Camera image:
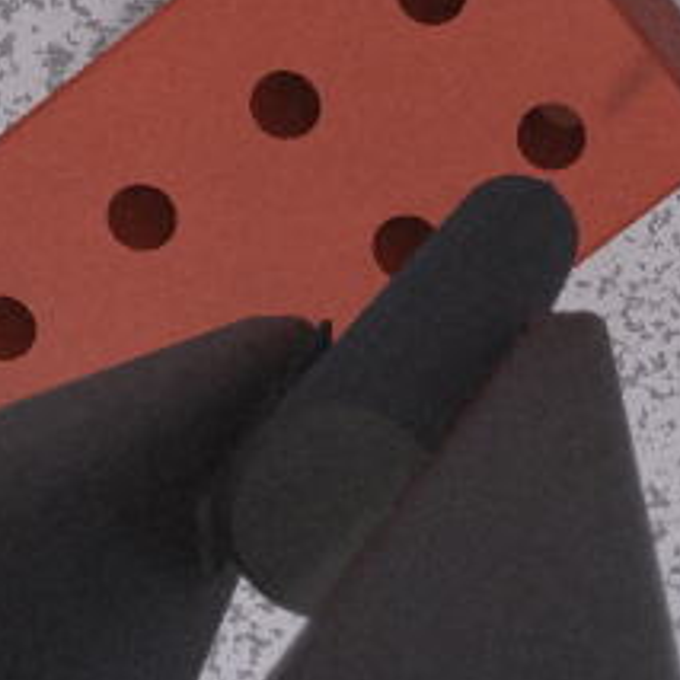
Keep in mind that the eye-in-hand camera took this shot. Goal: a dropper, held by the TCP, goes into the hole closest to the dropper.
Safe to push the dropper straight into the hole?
Not yet. Swing the dropper's tail end 3° down in the image, pivoting on its tip. Move the dropper 4.1 mm up in the image. Then push it straight in.
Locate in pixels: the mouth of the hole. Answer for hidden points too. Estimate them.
[551, 137]
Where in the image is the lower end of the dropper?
[548, 185]
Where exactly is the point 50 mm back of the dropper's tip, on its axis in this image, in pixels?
[469, 307]
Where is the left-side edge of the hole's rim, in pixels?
[516, 137]
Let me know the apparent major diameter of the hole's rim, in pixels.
70 px
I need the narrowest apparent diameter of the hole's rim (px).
68 px
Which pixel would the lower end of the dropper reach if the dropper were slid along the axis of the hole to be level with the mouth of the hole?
[554, 170]
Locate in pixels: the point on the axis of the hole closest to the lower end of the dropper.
[545, 150]
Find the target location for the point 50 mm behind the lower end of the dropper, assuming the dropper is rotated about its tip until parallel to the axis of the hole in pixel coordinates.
[491, 340]
